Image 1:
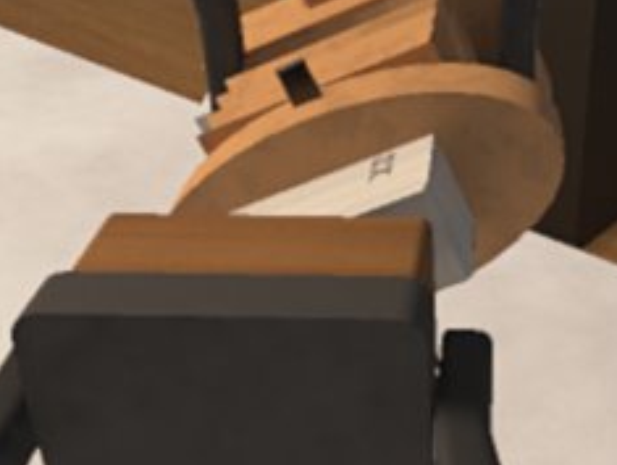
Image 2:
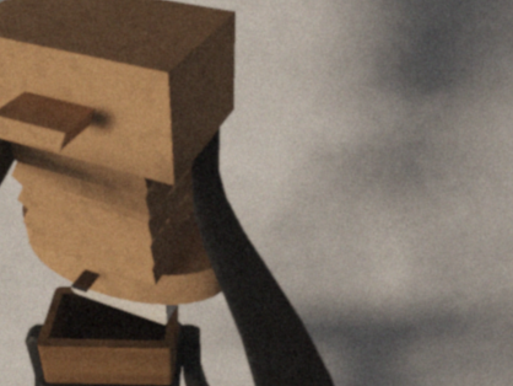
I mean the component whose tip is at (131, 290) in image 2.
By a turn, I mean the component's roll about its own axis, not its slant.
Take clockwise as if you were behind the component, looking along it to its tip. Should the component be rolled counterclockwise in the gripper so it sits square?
Yes

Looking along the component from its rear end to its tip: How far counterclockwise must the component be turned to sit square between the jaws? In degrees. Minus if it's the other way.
+22
